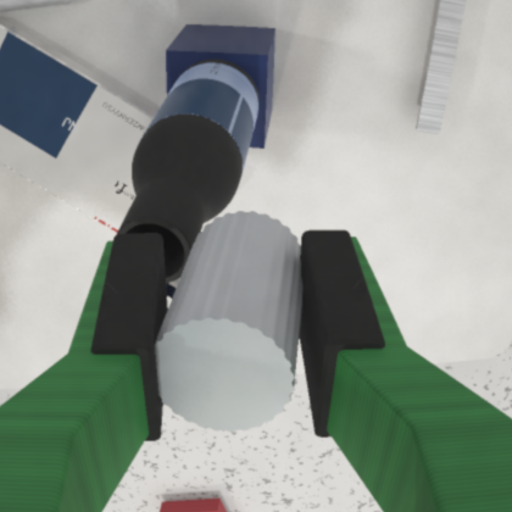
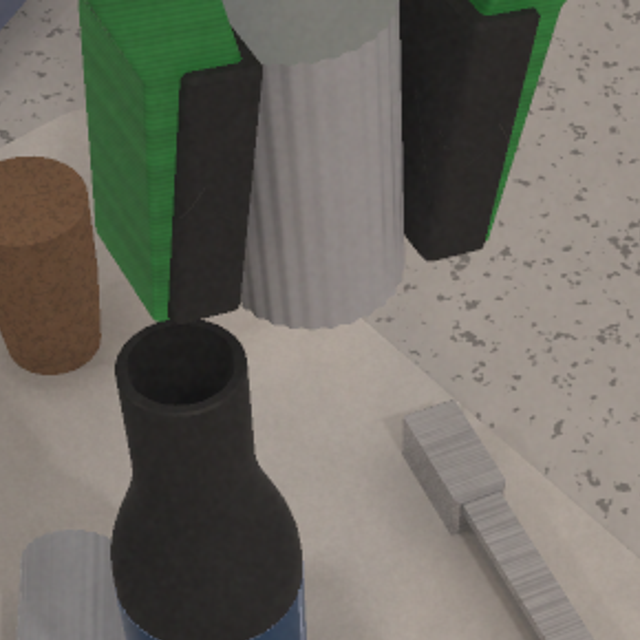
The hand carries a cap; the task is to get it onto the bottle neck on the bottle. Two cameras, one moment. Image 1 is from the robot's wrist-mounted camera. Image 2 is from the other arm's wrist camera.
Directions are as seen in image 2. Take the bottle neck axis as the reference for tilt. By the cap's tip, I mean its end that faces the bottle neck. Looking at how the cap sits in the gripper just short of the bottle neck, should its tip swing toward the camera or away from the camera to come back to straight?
Its tip should swing 3° away from the camera.
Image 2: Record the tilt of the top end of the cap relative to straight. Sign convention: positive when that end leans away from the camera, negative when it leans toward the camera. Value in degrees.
3°
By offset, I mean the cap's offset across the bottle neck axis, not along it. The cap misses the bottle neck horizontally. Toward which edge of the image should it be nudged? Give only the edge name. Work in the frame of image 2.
left
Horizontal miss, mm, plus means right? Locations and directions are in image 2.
16 mm
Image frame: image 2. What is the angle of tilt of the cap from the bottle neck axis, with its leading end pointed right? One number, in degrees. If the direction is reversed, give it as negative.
2
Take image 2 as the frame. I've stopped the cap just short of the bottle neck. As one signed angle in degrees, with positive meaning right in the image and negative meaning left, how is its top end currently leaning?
-2°
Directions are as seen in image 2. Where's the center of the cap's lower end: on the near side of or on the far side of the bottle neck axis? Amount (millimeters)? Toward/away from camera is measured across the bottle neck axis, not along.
far side, 9 mm
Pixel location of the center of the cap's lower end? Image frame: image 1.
[248, 262]
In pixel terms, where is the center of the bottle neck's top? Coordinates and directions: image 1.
[152, 251]
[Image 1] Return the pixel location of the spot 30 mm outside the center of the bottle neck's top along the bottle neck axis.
[108, 361]
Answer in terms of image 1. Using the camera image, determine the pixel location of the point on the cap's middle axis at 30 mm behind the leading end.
[221, 372]
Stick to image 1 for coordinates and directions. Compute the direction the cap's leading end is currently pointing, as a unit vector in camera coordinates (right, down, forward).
[0.17, -0.55, 0.82]
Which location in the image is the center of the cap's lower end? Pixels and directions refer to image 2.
[316, 268]
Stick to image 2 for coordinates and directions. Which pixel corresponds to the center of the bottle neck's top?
[180, 364]
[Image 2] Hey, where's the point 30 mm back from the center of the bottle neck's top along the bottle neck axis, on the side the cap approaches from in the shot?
[149, 135]
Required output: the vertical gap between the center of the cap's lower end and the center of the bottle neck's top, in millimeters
4 mm
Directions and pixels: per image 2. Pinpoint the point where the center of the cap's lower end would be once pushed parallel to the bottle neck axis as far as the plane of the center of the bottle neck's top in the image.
[316, 297]
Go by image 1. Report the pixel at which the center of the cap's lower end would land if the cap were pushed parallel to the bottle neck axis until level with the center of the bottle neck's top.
[250, 249]
